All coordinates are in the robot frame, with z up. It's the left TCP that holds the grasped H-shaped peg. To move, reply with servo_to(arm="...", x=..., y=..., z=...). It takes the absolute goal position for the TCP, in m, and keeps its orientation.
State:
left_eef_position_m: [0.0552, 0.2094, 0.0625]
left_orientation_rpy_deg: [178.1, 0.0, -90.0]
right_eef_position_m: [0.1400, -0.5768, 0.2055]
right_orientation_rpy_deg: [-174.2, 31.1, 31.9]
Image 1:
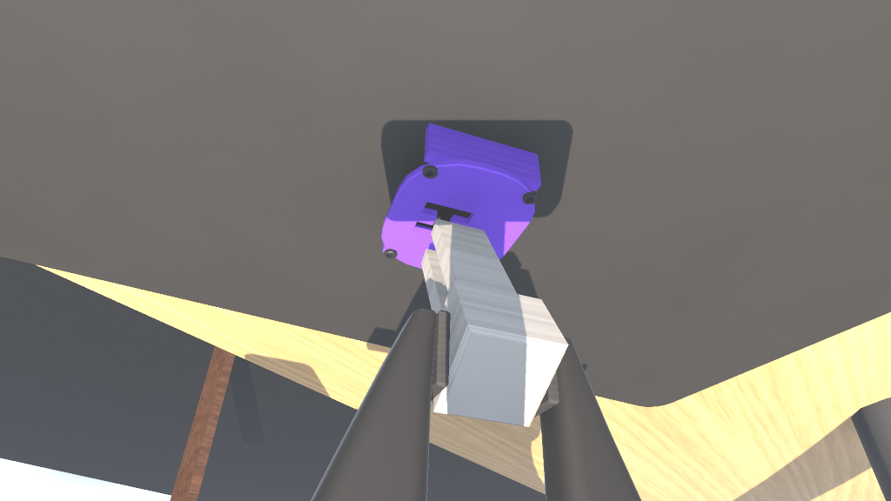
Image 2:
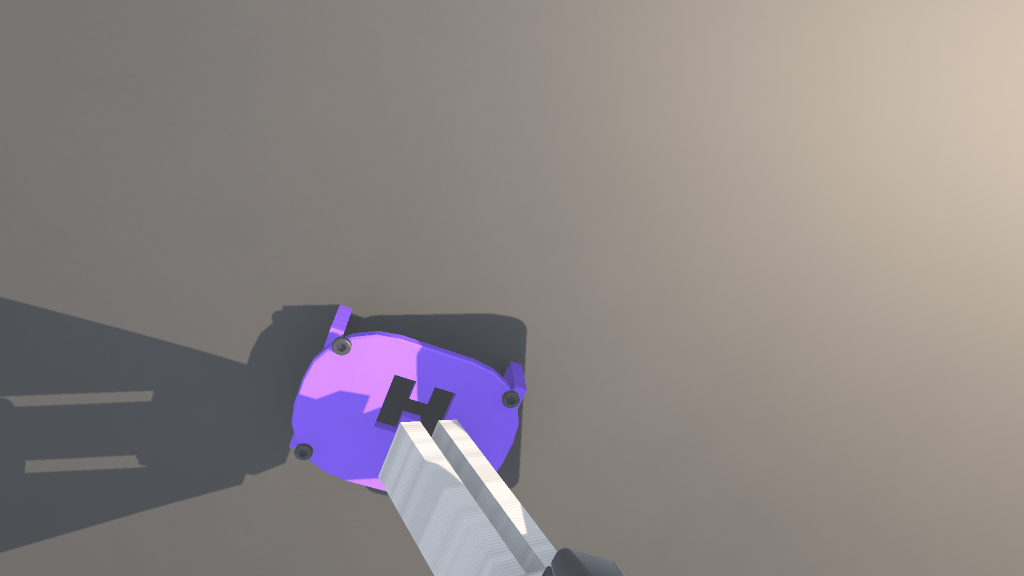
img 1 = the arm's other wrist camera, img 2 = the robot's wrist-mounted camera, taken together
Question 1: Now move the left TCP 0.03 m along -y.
servo_to(arm="left", x=0.0552, y=0.1794, z=0.0625)
